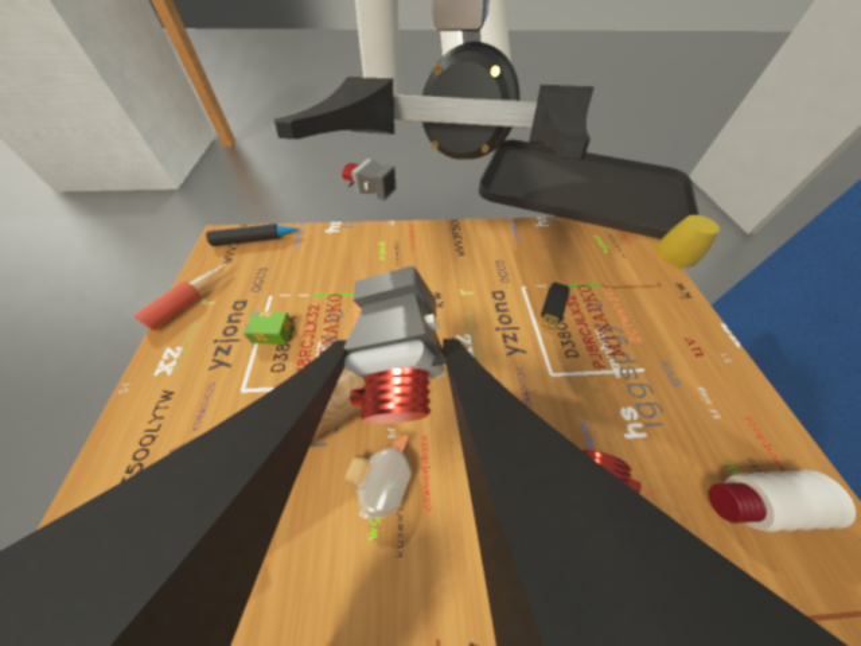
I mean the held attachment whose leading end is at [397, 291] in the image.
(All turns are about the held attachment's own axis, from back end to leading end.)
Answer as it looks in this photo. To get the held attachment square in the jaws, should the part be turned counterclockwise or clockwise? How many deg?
clockwise, 22°

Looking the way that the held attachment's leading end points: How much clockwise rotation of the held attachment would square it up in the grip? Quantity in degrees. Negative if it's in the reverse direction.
22

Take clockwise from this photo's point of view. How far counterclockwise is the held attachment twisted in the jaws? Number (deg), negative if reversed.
22
